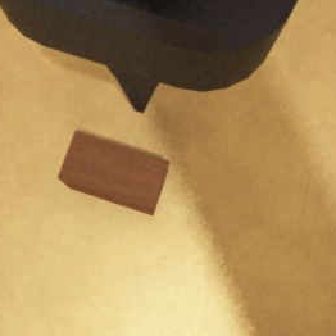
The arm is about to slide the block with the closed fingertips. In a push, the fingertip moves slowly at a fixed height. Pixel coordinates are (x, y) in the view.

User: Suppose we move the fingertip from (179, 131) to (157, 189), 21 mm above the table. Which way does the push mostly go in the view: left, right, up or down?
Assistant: down

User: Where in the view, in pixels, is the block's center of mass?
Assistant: (116, 175)

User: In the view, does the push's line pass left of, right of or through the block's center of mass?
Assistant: Right of it

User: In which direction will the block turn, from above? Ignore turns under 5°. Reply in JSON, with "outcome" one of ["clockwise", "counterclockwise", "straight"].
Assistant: {"outcome": "clockwise"}
